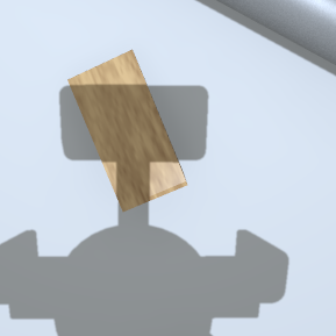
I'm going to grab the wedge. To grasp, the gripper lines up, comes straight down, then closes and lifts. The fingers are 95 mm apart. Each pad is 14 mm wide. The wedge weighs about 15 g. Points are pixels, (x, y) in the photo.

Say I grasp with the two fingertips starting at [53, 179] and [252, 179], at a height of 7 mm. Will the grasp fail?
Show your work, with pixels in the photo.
Way in: clear.
The fingers overlap it by 14 mm from their tips.
Width at the pads: 37 mm
Once gripped, the pads press on it about 10° from head-on.
Weight: about 15 g
Center of mass: [134, 146], 17 mm horizontally from the middle of where it's gripped
The pads can hold that.
Answer: No.
